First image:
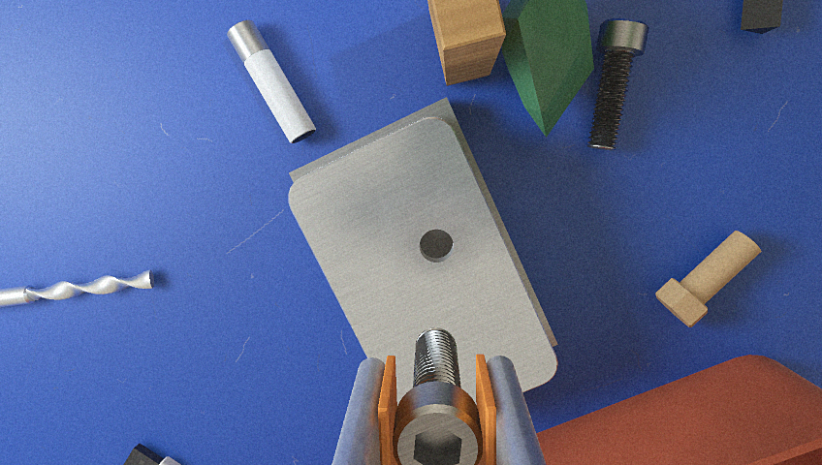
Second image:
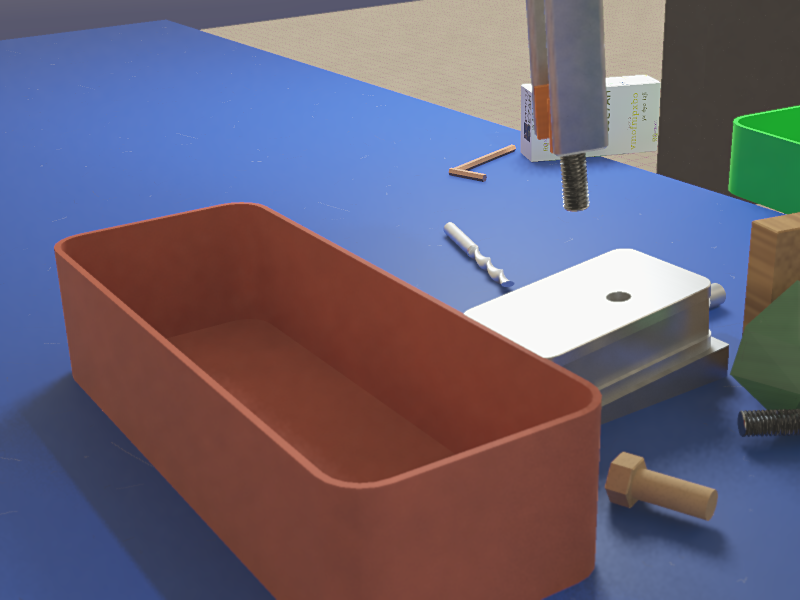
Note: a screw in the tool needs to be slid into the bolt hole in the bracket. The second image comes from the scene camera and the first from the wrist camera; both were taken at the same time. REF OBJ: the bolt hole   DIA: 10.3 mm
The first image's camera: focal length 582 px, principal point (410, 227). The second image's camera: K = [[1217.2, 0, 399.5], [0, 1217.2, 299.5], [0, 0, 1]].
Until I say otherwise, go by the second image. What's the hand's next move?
Move the screw 14.4 mm right and 3.7 mm to the far side. Then guide it straight in.
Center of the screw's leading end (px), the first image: (436, 346)
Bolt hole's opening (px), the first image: (436, 246)
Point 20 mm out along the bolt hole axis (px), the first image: (437, 263)
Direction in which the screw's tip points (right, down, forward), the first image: [0.04, -0.22, 0.98]
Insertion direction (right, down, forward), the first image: [0.03, -0.20, 0.98]
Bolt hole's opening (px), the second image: (618, 296)
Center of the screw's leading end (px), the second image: (576, 207)
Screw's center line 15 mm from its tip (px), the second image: (573, 170)
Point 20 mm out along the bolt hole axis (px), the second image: (616, 250)
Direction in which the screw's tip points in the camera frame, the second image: [0.13, 0.89, 0.43]
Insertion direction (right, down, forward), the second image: [0.11, 0.90, 0.43]
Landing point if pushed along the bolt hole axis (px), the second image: (581, 302)
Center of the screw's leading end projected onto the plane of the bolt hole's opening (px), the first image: (434, 293)
